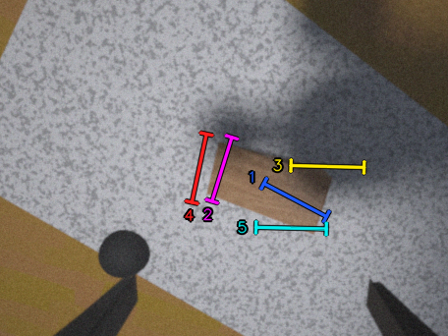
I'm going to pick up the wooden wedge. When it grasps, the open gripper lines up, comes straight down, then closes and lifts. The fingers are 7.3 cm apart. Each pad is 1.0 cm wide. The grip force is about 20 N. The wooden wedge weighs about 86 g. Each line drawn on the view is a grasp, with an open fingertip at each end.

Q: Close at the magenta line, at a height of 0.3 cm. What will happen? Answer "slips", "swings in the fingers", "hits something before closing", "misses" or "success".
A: success
